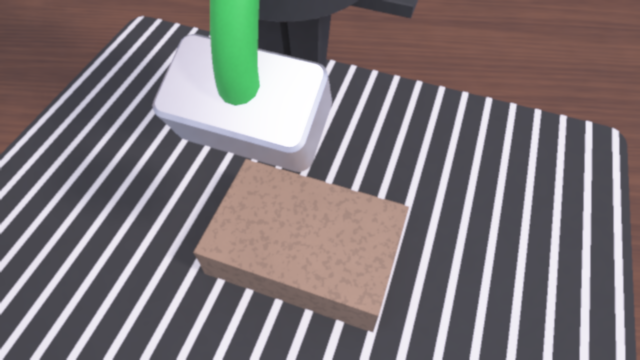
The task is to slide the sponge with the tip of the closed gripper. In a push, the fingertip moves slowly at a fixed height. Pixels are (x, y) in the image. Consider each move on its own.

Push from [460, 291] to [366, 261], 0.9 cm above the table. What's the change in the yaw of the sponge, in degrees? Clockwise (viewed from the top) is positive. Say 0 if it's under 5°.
0

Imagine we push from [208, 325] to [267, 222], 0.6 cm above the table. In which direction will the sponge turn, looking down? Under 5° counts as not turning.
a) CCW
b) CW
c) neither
b

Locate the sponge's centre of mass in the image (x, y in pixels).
[305, 240]

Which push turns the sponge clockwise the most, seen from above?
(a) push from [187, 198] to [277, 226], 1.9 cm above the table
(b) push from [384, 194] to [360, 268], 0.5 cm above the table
(b)

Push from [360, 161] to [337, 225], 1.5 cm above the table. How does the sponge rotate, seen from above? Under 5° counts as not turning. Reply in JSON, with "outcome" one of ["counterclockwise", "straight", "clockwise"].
{"outcome": "clockwise"}

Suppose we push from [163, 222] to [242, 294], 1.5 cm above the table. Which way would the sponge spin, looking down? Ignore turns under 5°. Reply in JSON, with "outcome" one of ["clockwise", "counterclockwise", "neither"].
{"outcome": "counterclockwise"}

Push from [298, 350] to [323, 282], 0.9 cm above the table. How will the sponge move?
It slides, and turns counterclockwise by about 10° (seen from above).

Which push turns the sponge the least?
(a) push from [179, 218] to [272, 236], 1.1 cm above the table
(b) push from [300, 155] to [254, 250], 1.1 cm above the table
(a)

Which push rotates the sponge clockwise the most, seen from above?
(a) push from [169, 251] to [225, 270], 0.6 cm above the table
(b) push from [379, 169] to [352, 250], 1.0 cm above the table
(b)

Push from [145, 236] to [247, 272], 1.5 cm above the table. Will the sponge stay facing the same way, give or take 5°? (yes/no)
no
